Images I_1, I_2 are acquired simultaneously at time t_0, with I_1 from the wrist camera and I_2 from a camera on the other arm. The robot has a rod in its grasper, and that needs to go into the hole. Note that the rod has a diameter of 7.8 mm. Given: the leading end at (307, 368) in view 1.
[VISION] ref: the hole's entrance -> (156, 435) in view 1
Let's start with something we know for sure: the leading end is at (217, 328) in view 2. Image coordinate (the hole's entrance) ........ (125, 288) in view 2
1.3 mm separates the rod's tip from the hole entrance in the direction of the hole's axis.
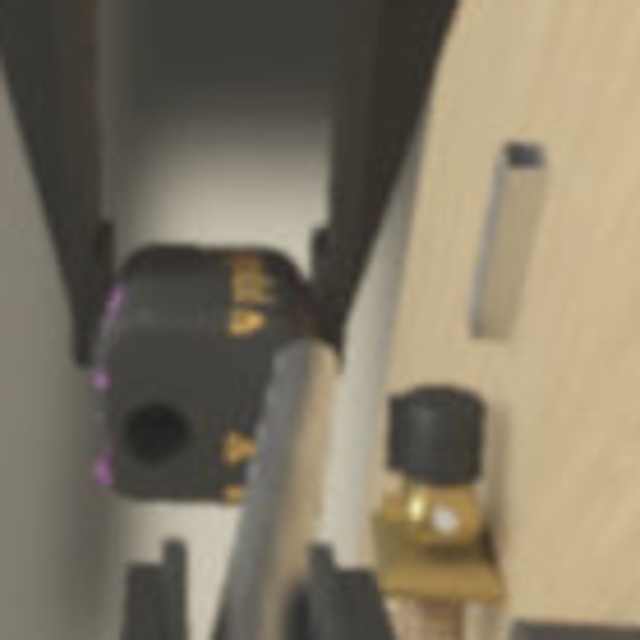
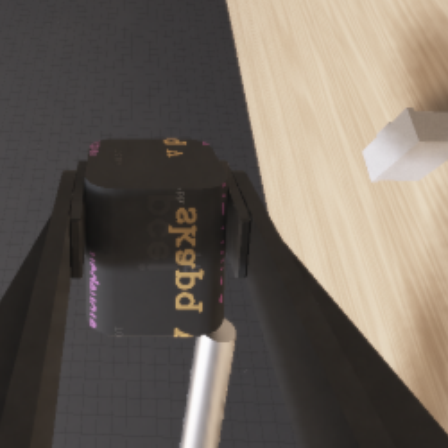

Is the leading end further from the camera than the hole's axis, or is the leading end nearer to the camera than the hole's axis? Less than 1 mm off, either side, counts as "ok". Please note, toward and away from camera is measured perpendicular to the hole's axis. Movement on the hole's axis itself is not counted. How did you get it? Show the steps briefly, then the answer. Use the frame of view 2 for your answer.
View 2: leading end at (217, 328), hole at (125, 288)
View 1: leading end at (307, 368), hole at (156, 435)
Let g be the gap along the axis, d the offset away from view 2's camera, and s the offset to the right in view 2
s ≈ 20.1 mm
In view 2 it looks 7.1 mm out along the axis: 0.82 g - 0.57 d + 0.06 s = 7.1
In view 1 it looks -11.3 mm out along the axis: 0.44 g + 0.87 d - 0.22 s = -11.3
Solving: g = 1.3 mm, d = -8.5 mm
Answer: Nearer
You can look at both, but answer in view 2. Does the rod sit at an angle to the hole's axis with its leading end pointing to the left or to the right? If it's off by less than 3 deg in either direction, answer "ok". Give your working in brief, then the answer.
Leading end at (217, 328)
20 mm back along its center line: (203, 413)
If it were straight, that would be at (214, 414)
The difference has a component of 11.0 px to the left
At about 4.77 px/mm, that's 11.0 / 4.77 = 2.3 mm
Its rear end leans asin(2.3 / 20) = 7° that way, so its leading end points to the right
Answer: Right
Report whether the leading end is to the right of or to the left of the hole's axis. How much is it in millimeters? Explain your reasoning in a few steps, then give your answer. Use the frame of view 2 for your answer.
Leading end at (217, 328), hole at (125, 288)
Gap along the axis ≈ 1.3 mm
Pushed straight in, it lands at (217, 322)
Its miss has a component of 92.4 px to the right
Scale that way ≈ 4.59 px/mm
Offset = 92.4 / 4.59 = 20.1 mm
Answer: Right, 20.1 mm
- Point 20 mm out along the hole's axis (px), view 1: (144, 511)
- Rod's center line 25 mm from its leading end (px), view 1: (290, 459)
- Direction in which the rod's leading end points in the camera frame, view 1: [0.19, -0.27, 0.94]
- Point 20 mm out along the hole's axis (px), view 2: (125, 367)
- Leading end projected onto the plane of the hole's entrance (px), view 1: (306, 364)
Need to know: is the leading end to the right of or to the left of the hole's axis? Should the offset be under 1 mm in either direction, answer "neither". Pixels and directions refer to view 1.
Right
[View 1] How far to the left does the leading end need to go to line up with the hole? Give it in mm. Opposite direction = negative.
19.0
